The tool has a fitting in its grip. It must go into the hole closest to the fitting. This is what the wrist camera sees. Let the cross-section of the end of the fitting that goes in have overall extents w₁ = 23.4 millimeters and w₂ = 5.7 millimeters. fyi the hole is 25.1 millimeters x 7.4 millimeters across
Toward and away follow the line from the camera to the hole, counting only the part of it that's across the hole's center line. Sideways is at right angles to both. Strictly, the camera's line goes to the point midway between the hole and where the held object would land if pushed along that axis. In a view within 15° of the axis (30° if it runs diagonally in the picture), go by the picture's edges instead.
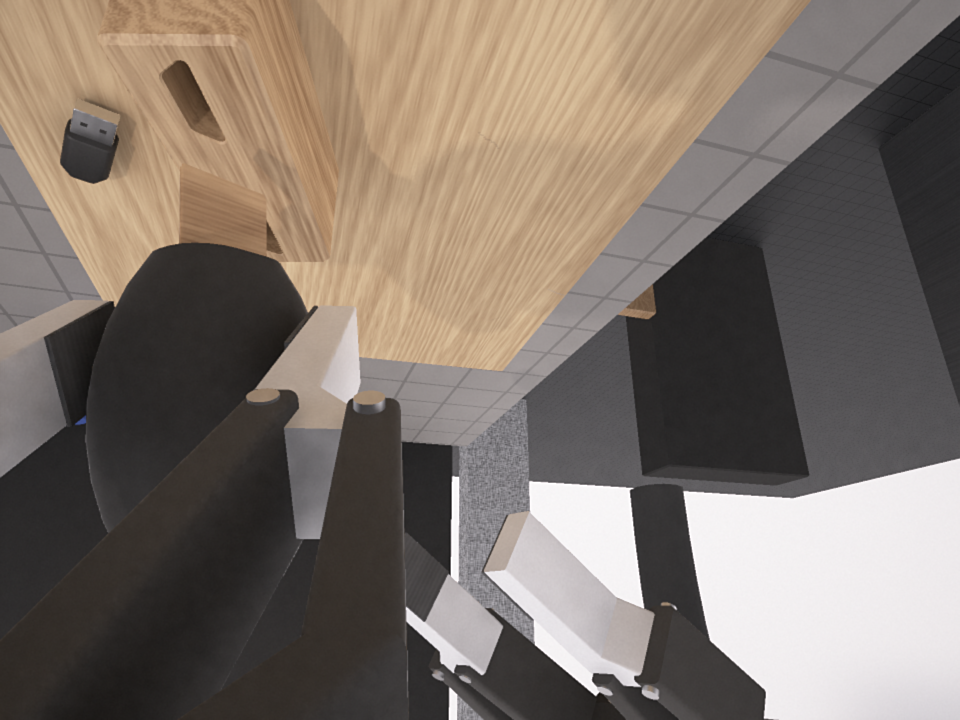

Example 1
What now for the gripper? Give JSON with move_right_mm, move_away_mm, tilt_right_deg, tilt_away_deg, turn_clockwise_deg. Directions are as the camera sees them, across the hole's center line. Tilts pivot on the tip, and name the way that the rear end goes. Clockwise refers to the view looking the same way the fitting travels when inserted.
{"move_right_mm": -8.9, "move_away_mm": -0.5, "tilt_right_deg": -10, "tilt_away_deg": -13, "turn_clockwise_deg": 30}
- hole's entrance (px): (191, 105)
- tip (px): (219, 182)
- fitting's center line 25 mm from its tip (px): (218, 288)
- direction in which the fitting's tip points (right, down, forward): [-0.05, -0.99, 0.12]
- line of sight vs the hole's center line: 49 degrees
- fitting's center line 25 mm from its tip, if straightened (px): (200, 276)
